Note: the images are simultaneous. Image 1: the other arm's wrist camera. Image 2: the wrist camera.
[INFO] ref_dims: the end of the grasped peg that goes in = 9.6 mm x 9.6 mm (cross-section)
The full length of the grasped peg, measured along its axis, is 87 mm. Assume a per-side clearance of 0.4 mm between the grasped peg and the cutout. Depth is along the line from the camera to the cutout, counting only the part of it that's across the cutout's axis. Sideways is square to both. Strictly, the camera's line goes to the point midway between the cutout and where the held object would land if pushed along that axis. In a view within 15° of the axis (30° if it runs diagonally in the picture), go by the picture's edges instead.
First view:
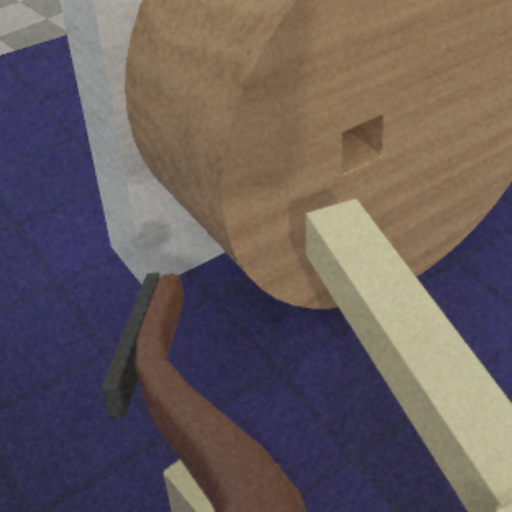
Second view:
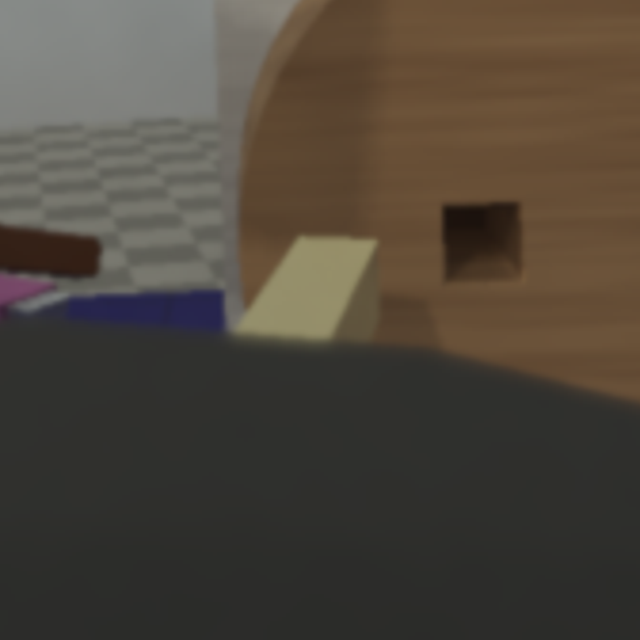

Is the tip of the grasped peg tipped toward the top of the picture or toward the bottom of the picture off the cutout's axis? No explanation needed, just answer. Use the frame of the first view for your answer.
Up

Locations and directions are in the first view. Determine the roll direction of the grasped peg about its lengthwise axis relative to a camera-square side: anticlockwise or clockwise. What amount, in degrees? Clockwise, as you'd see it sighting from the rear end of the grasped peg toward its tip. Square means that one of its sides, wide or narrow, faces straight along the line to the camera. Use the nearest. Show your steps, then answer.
Across its tip, its midline runs from (305, 233) to (354, 218)
Square to the camera, that would run from (307, 241) to (352, 210)
So it's rolled about 26° clockwise
Answer: Clockwise, 26°

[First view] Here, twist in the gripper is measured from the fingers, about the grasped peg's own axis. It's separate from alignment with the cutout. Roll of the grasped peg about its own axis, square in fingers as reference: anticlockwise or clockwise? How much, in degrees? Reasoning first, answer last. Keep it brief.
Across its tip, its midline runs from (305, 233) to (354, 218)
Square in the fingers, that would run from (305, 233) to (354, 218)
So it's rolled about 0°
Answer: 0°

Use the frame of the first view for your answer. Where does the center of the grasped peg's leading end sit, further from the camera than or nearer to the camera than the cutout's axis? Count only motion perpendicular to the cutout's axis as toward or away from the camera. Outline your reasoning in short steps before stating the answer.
The first view: tip at (330, 225), cutout at (363, 144)
The second view: tip at (339, 277), cutout at (483, 243)
Let g be the gap along the axis, d the offset away from the first view's camera, and s the offset downward in the first view
s ≈ 15.7 mm
In the first view it looks 4.0 mm out along the axis: 0.78 g + 0.63 d - 0.04 s = 4.0
In the second view it looks -6.0 mm out along the axis: 0.27 g + 0.96 d + 0.1 s = -6.0
Solving: g = 15.9 mm, d = -12.4 mm
Answer: Nearer

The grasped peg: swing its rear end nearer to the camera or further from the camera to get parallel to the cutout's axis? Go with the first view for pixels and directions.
Further

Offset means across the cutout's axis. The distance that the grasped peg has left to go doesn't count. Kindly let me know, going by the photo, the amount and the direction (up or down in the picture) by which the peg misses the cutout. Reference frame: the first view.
Down, 15.7 mm

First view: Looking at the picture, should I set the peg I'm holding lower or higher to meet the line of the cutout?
higher

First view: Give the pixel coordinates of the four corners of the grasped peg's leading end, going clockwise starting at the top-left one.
(305, 212), (355, 197), (353, 238), (305, 253)

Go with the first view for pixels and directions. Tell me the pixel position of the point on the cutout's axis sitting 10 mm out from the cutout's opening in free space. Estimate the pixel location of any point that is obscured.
(395, 168)

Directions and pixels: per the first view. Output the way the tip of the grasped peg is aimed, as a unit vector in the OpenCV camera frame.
[-0.46, -0.50, 0.73]

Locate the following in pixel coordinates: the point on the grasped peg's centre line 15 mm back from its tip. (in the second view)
(320, 313)

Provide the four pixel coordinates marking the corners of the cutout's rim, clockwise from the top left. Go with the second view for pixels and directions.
(442, 206), (520, 202), (524, 281), (446, 284)

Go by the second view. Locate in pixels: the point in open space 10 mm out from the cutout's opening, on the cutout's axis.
(495, 262)

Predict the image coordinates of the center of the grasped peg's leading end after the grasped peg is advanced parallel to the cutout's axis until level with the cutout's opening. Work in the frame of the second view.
(331, 245)

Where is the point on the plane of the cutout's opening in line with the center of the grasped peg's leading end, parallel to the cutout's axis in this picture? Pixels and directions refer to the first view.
(279, 181)
